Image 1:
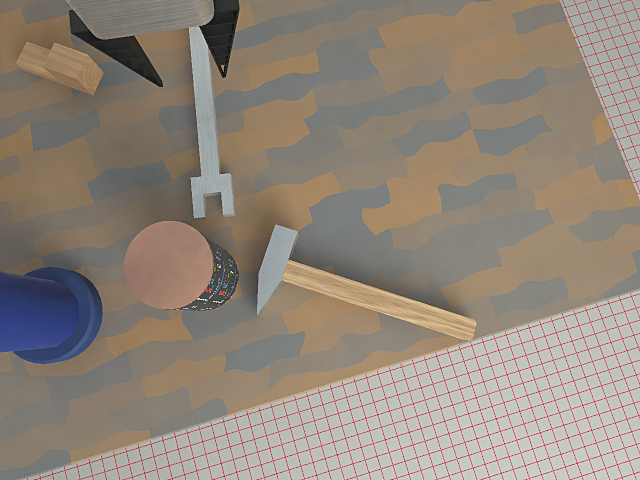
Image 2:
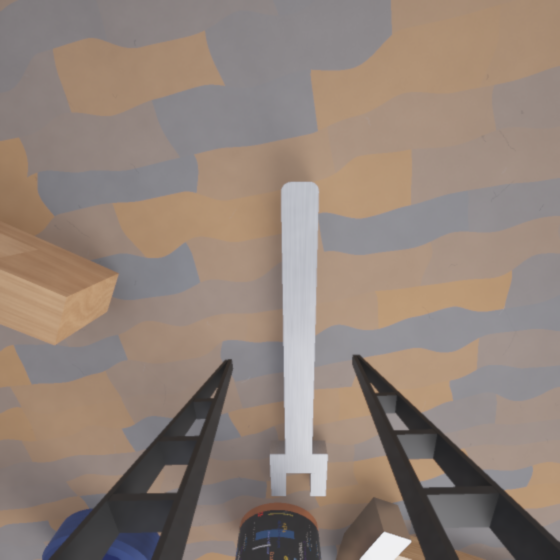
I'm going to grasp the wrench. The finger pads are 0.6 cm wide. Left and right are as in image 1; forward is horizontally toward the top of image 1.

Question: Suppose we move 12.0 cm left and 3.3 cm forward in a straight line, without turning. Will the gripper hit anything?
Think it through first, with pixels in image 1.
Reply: Path of the gripper's tip: [192, 79] to [72, 48]
Height above the table: 3.4 cm to 3.4 cm
After 7.5 cm, a finger hits the stepped block at [84, 61].
Answer: Yes
